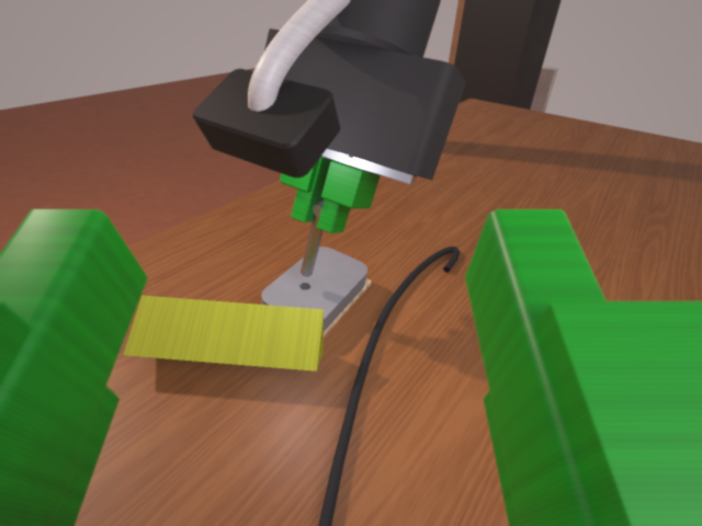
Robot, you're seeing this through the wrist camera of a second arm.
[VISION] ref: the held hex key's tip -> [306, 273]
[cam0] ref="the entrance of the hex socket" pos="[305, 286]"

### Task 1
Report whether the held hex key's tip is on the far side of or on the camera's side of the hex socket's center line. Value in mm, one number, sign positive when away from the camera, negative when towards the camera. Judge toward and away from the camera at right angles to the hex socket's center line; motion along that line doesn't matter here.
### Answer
0.7
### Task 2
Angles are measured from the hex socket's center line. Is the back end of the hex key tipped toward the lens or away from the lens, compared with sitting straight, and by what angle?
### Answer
Away from the lens, 2.9°
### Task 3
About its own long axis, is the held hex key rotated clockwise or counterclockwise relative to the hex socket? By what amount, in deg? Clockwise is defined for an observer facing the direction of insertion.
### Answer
Can't tell exactly from this view: somewhere between 29.0 degrees clockwise and 3.0 degrees counterclockwise. I'd look again from closer, or from another side.
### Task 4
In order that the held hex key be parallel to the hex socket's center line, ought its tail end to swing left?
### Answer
Yes
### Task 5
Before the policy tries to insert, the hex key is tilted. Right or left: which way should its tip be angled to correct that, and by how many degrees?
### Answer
Right, 7.7 degrees
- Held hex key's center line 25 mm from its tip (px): [312, 246]
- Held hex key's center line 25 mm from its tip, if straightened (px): [307, 247]
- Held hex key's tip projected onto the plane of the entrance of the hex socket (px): [305, 285]
